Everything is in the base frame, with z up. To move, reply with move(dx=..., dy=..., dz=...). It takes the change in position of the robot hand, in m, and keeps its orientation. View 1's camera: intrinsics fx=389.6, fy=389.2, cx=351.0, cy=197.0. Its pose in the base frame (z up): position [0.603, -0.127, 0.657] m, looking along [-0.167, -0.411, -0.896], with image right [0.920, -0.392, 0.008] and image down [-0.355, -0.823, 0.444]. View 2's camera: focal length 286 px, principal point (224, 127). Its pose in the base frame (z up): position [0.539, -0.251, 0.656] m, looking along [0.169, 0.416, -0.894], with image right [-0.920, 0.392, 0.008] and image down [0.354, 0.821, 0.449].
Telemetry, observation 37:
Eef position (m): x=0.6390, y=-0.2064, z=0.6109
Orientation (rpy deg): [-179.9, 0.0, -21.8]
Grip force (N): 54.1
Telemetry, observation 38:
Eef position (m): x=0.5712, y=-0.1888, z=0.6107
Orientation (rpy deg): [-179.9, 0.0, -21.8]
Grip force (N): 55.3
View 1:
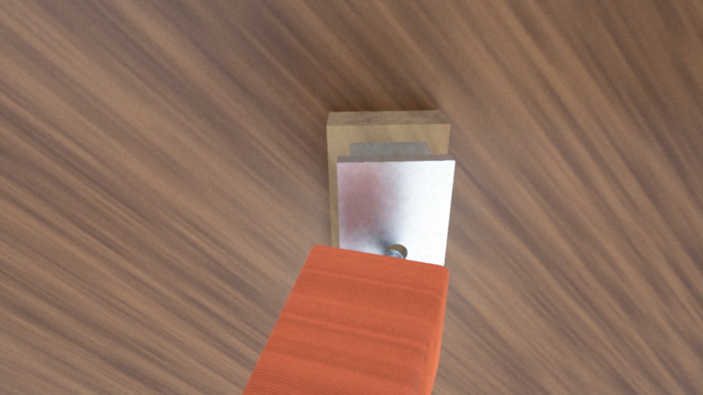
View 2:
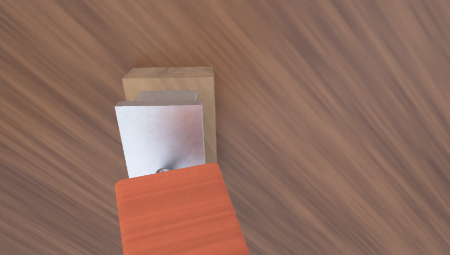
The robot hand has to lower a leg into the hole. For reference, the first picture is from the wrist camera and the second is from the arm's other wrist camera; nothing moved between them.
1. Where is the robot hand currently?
x=0.5712, y=-0.1888, z=0.6107

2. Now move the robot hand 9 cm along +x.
move(dx=0.0900, dy=0.0000, dz=0.0000)

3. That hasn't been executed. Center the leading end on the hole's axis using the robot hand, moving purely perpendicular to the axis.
move(dx=0.0011, dy=0.0005, dz=0.0000)

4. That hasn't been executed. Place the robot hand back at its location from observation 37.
move(dx=0.0678, dy=-0.0176, dz=0.0002)

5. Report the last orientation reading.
[-179.9, 0.0, -21.8]
